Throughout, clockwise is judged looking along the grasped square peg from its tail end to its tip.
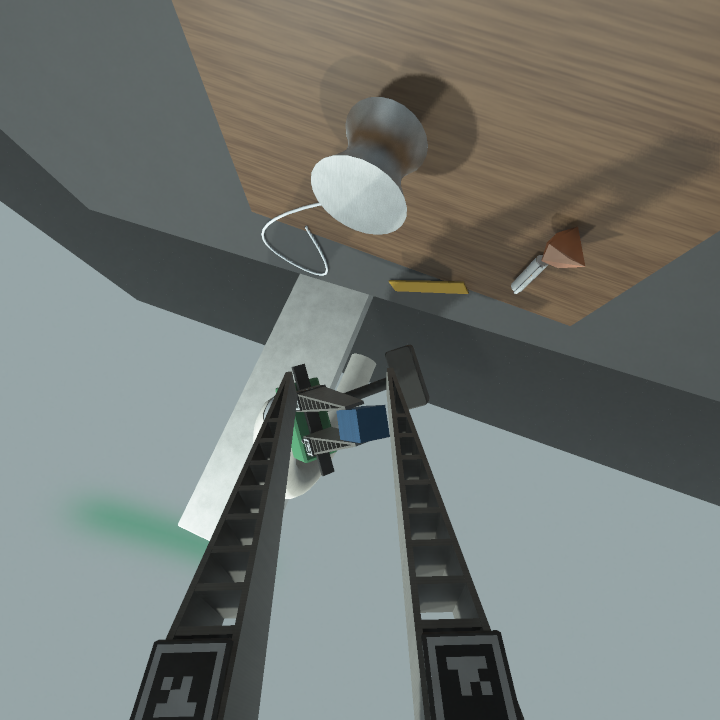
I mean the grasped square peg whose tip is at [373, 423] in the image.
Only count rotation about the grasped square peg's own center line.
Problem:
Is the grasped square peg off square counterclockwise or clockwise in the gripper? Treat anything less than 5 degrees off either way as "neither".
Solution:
Counterclockwise
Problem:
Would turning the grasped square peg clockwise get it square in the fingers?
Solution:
Yes
